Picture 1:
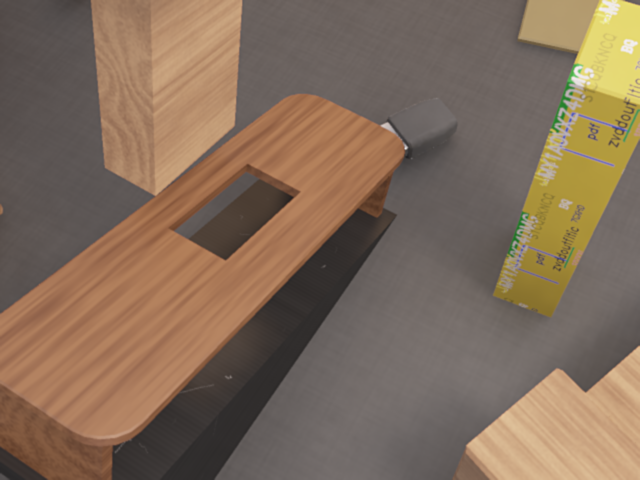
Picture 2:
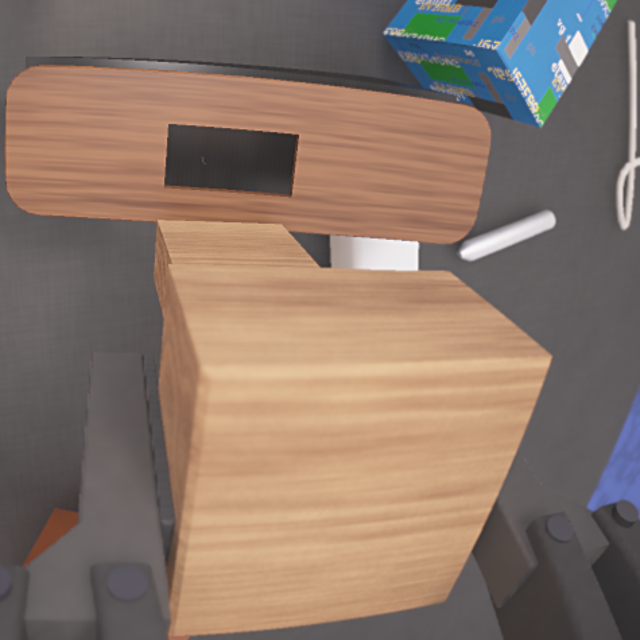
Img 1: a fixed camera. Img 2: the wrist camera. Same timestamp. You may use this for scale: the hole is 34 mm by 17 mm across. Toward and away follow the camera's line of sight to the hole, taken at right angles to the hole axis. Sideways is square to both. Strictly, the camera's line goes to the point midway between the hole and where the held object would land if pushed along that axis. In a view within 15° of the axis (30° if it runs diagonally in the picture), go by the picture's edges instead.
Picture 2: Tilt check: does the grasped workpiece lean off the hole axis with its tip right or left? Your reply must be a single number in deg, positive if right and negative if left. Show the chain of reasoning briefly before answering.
Tip at (217, 250)
50 mm back along its center line: (267, 342)
If it were straight, that would be at (238, 342)
The difference has a component of 27.3 px right
At about 5.3 px/mm, that's 27.3 / 5.3 = 5.2 mm
Its tail end leans asin(5.2 / 50) = 6° that way, so its tip points left
Answer: -6
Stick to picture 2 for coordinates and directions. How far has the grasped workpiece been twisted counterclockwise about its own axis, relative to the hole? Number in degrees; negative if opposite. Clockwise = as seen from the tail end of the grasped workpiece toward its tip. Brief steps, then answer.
Across its tip, its midline runs from (155, 248) to (277, 252)
Matched to the hole, that would run from (155, 248) to (277, 252)
So it's rolled about 0°
Answer: 0
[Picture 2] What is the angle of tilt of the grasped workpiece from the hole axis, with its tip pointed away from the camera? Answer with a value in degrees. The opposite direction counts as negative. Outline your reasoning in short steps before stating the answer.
If it were straight, the grasped workpiece would be seen about 21° from end-on
It's seen about 23° from end-on
Its tail end leans 23 - 21 = 2° farther from the camera, so its tip points closer to the camera
Answer: -2
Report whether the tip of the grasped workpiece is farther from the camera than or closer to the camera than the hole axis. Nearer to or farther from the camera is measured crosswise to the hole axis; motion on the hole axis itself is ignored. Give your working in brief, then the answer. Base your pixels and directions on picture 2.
Picture 2: tip at (217, 250), hole at (231, 160)
Picture 1: tip at (171, 146), hole at (237, 209)
Let g be the gap along the axis, d the offset away from picture 2's camera, and s the offset to the right in picture 2
s ≈ -10.7 mm
In picture 2 it looks 19.2 mm out along the axis: 0.23 g + 0.96 d + 0.14 s = 19.2
In picture 1 it looks 13.3 mm out along the axis: 0.76 g + 0.07 d - 0.65 s = 13.3
Solving: g = 6.5 mm, d = 20.0 mm
Answer: Farther
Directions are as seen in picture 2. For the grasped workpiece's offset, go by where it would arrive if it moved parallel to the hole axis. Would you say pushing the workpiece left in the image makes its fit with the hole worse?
Yes
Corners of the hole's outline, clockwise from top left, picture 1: (167, 228), (247, 163), (301, 191), (225, 260)
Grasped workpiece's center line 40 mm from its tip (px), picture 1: (171, 11)
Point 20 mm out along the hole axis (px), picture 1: (246, 145)
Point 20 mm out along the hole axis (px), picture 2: (240, 178)
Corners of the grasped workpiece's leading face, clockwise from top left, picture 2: (157, 219), (281, 224), (274, 279), (153, 276)
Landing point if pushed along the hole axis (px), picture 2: (216, 242)
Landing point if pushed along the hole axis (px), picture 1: (170, 166)
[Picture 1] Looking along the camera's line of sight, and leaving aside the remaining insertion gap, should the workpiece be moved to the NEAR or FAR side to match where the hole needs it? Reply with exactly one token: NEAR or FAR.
NEAR
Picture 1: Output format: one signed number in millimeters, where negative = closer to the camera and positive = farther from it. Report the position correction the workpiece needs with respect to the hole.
-13.7
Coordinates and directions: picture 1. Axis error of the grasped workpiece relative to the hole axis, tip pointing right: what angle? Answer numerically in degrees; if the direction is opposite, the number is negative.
3
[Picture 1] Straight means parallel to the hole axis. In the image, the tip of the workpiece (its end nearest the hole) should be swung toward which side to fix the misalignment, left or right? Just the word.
left
